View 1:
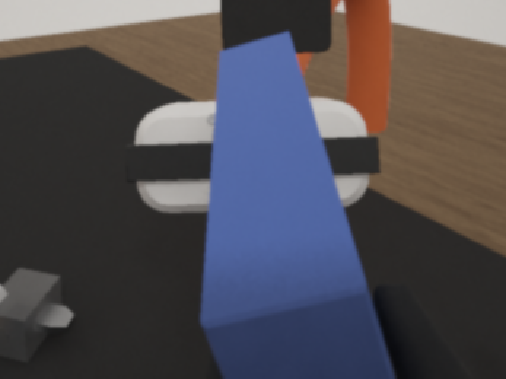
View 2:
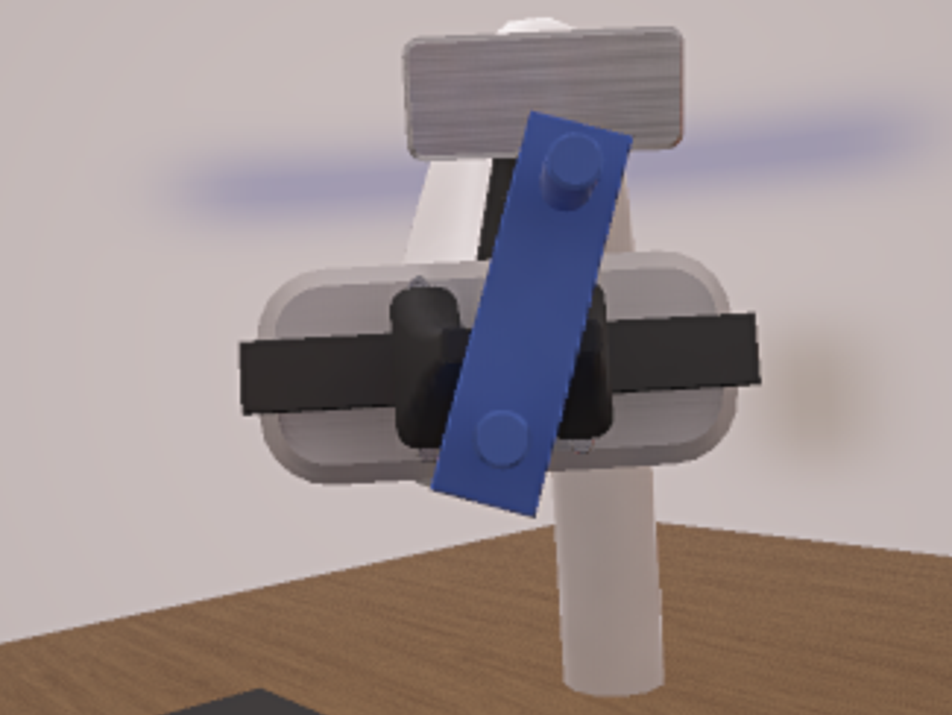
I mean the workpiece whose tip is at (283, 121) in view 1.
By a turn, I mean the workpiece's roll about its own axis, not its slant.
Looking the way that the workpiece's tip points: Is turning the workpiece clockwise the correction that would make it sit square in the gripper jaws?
yes
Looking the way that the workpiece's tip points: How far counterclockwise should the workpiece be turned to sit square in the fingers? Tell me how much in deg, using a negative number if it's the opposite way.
-18
